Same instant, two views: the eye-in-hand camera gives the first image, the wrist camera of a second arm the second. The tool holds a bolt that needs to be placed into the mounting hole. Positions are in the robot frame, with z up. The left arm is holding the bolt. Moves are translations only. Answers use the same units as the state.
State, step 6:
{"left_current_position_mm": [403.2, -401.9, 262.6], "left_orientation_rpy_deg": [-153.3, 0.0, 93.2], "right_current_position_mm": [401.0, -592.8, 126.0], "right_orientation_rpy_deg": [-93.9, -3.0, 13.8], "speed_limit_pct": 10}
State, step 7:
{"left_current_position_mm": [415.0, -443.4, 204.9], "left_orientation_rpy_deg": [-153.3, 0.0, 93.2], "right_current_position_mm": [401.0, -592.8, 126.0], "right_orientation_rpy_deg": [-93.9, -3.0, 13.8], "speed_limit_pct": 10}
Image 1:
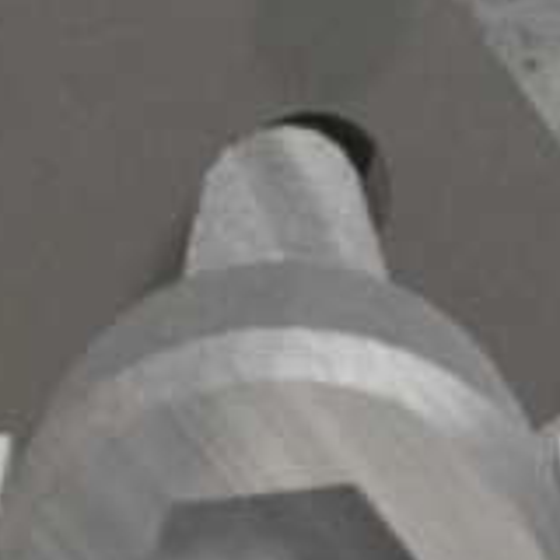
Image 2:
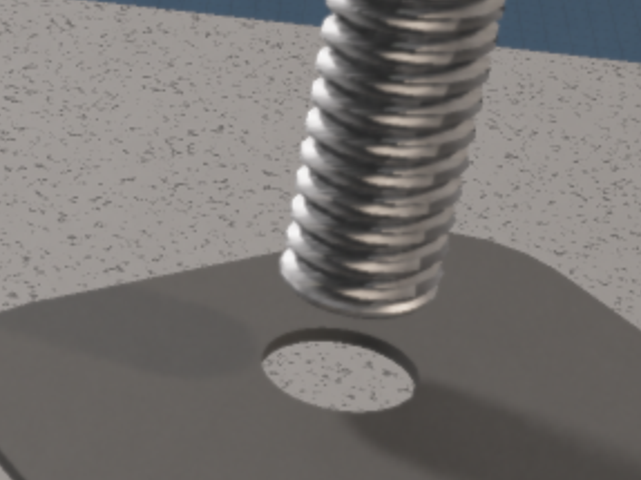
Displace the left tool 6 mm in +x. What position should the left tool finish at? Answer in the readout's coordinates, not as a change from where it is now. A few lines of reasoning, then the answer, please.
Now at [415.0, -443.4, 204.9]
Move by [6.0, 0.0, 0.0]
x: 415.0 + 6.0 = 421.0
y: -443.4 + 0.0 = -443.4
z: 204.9 + 0.0 = 204.9
Final answer: [421.0, -443.4, 204.9]
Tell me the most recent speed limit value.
10%
